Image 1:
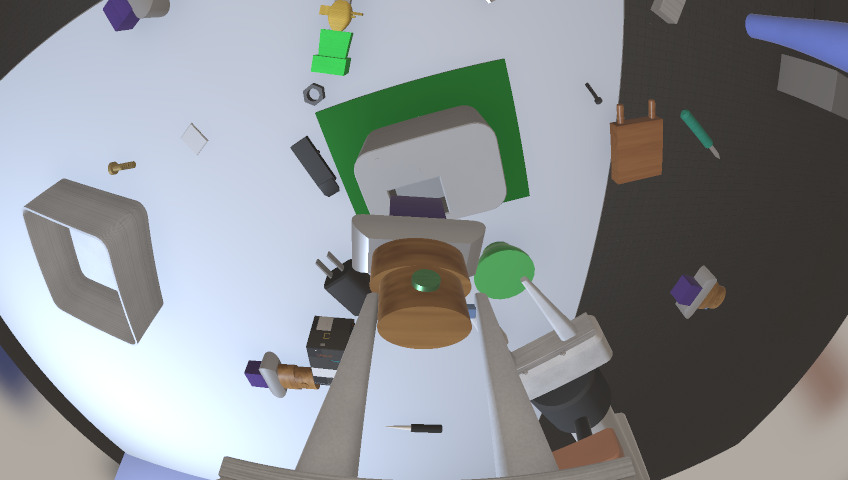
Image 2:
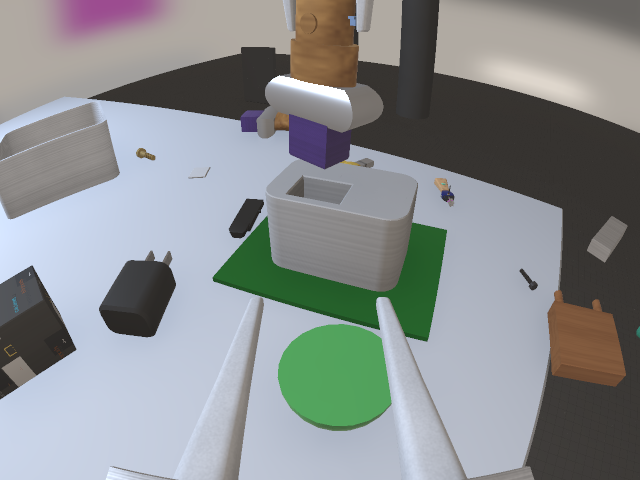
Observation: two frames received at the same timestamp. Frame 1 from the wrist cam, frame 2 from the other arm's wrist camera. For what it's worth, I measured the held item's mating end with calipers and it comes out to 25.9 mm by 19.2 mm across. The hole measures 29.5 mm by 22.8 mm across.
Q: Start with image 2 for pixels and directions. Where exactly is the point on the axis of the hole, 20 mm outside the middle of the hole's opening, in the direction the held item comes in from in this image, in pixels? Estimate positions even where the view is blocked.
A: (320, 155)

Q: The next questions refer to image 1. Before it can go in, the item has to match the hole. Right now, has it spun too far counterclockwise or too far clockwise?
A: clockwise

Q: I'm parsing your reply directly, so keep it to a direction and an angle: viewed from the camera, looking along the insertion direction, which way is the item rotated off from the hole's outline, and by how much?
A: clockwise 22°

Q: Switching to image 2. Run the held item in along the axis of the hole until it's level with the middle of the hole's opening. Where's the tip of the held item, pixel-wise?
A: (318, 185)

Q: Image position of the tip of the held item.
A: (318, 156)

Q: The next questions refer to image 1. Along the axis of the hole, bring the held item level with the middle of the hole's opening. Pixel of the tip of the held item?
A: (414, 197)

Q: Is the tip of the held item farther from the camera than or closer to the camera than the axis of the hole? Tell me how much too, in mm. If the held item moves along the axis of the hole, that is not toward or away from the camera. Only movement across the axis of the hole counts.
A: Closer, 3 mm

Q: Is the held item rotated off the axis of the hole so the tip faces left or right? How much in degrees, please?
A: Left, 2 degrees

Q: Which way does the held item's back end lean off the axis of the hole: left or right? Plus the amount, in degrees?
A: Right, 2 degrees

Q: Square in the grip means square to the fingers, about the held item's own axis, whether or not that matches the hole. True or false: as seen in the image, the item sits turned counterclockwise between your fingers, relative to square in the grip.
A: False

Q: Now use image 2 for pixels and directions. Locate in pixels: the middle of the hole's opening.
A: (320, 188)

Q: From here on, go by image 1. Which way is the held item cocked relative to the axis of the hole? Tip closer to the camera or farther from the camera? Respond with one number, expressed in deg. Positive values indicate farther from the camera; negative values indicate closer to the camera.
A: 1

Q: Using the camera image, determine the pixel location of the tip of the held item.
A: (414, 212)

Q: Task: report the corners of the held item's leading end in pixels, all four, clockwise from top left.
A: (391, 195), (439, 198), (435, 228), (389, 226)

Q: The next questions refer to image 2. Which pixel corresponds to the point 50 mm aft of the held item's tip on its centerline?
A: (322, 64)

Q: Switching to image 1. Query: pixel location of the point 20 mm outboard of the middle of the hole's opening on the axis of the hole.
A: (419, 219)

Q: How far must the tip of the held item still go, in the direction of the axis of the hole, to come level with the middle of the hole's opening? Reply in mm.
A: 17 mm

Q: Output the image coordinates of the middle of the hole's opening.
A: (419, 201)

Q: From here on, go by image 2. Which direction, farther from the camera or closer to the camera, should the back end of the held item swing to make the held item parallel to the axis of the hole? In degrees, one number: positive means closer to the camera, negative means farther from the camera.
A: -1
